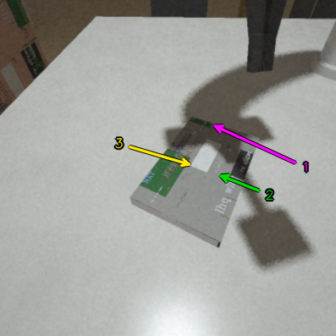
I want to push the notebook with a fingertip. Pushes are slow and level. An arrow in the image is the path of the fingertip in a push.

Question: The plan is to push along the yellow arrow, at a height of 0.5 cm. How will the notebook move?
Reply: It slides along with almost no turn.
